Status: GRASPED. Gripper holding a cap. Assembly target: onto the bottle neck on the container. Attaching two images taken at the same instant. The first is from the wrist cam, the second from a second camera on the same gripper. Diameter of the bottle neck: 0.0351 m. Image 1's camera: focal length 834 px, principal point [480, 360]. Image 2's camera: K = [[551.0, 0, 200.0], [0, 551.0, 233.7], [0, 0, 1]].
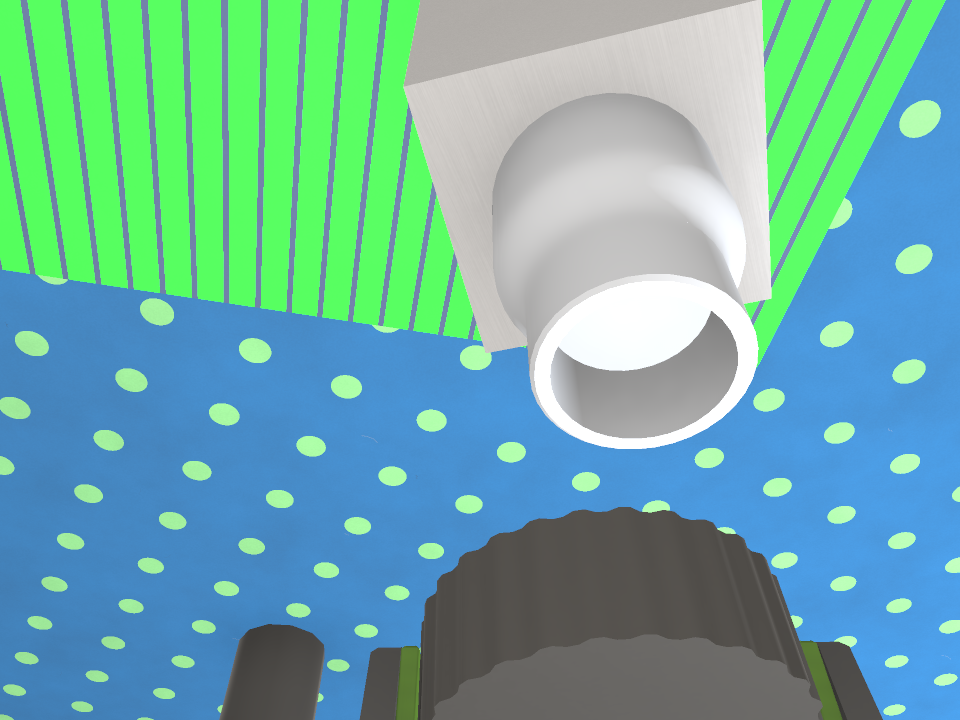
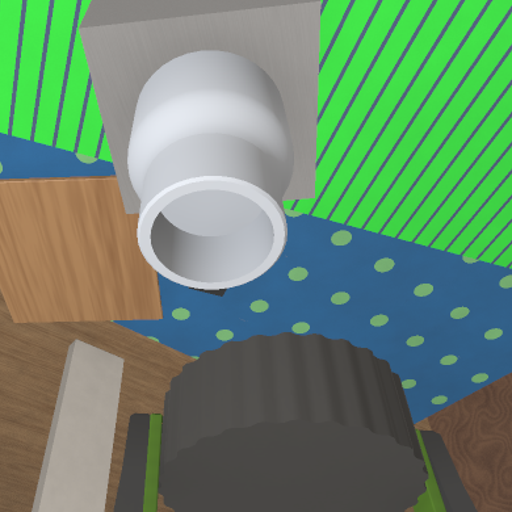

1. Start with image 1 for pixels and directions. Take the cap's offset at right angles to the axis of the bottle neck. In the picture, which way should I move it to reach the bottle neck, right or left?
right
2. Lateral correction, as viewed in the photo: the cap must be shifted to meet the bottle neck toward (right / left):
Right
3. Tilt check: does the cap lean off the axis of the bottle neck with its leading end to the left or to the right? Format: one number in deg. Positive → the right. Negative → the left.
-1
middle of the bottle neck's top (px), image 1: [643, 371]
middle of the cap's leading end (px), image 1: [599, 625]
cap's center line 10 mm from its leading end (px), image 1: [612, 708]
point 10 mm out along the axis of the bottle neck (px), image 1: [653, 416]
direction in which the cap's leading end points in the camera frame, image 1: [-0.02, -0.63, 0.78]
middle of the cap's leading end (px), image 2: [282, 407]
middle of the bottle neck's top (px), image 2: [212, 239]
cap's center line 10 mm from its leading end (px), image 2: [287, 463]
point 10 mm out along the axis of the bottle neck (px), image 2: [212, 269]
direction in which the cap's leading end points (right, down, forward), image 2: [0.02, -0.65, 0.76]
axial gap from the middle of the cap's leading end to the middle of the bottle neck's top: 43.8 mm
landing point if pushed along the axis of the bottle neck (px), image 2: [261, 240]
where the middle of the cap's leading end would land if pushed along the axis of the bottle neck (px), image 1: [568, 378]
